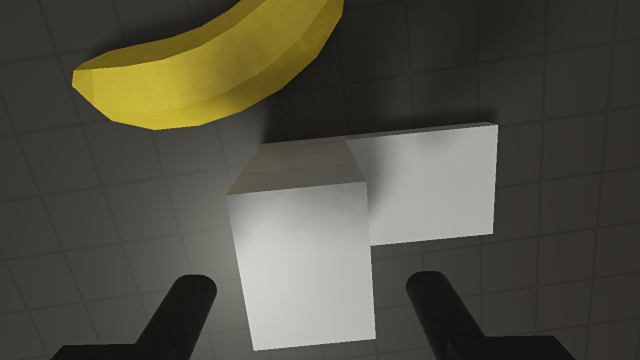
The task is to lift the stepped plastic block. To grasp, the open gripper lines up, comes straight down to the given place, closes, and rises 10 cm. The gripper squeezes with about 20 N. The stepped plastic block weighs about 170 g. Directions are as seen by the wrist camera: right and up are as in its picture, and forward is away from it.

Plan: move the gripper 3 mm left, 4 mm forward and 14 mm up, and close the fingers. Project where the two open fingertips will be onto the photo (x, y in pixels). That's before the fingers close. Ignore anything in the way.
(212, 237) and (393, 235)

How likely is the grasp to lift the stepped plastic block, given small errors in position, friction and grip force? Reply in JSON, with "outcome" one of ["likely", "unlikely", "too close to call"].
{"outcome": "likely"}
